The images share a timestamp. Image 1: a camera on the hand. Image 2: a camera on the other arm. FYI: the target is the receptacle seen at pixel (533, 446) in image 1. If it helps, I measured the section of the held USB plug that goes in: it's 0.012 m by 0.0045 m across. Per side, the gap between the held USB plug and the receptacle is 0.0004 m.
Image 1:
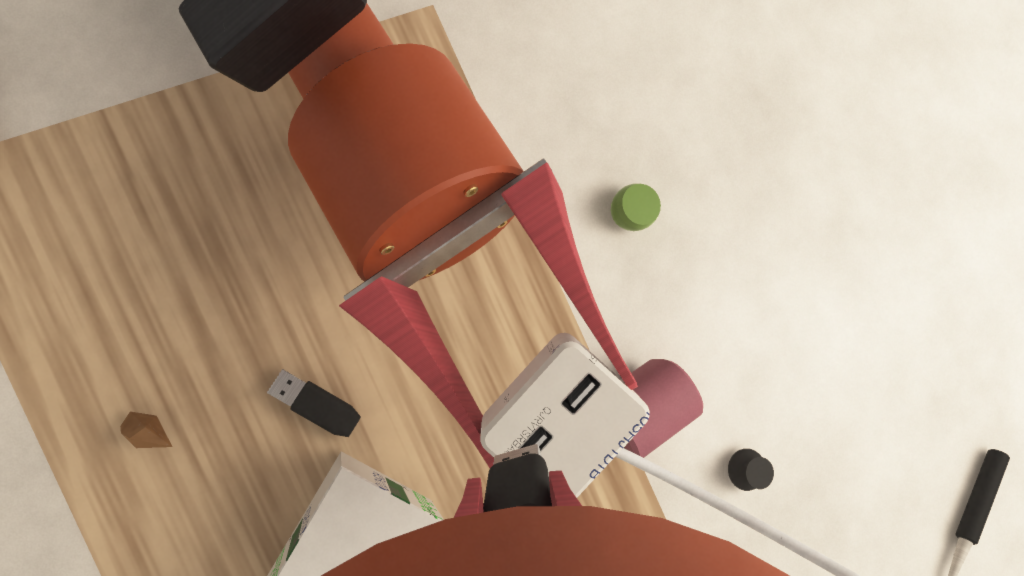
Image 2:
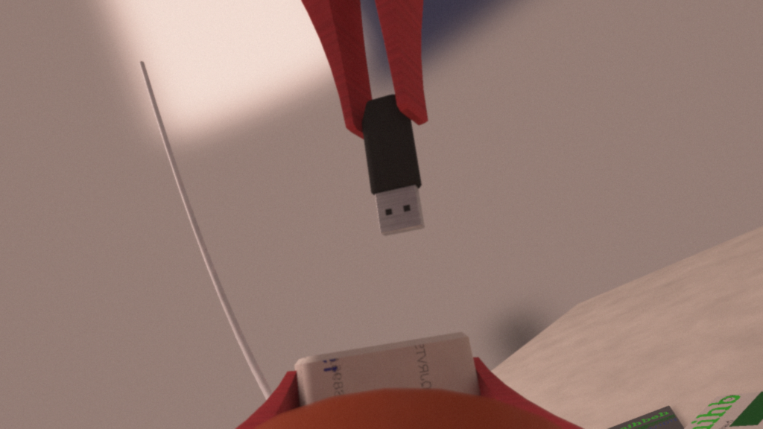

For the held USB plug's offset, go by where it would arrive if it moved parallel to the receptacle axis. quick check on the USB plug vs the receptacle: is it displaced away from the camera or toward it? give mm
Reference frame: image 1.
toward the camera, 7.1 mm
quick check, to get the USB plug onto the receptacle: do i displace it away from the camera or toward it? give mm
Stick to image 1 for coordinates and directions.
away from the camera, 7.1 mm
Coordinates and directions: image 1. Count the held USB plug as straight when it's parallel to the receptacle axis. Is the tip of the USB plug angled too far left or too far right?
Too far right
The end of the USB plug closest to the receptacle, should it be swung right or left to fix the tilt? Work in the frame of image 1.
It should be swung left.
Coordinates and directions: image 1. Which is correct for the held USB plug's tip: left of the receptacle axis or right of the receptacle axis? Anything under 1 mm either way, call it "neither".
left
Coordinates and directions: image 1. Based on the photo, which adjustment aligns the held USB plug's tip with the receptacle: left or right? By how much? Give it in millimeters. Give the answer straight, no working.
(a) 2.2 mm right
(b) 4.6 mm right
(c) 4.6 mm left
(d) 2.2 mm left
b
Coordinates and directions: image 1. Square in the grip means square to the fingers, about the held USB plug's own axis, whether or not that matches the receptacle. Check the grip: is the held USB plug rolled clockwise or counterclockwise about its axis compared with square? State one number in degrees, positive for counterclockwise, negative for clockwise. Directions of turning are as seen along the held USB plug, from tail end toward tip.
12
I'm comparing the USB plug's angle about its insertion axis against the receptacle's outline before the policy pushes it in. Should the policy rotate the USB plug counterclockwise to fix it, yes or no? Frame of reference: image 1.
Yes.
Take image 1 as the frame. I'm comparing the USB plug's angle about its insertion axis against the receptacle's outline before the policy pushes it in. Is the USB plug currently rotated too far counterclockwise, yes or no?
No.
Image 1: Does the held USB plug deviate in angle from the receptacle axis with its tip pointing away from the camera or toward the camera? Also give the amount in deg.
away, 1°
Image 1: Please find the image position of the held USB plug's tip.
(518, 457)
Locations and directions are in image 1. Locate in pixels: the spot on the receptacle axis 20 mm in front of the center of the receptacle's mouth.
(537, 468)
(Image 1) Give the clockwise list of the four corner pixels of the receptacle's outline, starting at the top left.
(540, 425), (553, 436), (525, 466), (513, 455)
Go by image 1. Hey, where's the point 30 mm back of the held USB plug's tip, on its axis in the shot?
(517, 501)
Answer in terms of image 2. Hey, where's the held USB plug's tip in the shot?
(402, 231)
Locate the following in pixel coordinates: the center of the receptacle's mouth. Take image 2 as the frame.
(416, 339)
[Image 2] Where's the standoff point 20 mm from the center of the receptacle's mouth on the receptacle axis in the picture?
(403, 270)
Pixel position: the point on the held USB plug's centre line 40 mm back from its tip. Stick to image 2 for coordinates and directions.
(383, 102)
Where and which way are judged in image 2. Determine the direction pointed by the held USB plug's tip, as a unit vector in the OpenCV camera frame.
[0.13, 0.96, -0.23]
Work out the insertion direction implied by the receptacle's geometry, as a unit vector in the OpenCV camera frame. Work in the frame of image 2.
[0.16, 0.95, -0.26]
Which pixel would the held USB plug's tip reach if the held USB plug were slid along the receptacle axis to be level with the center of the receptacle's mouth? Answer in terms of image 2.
(422, 338)
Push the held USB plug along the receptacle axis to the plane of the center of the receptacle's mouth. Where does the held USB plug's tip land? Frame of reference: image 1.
(515, 426)
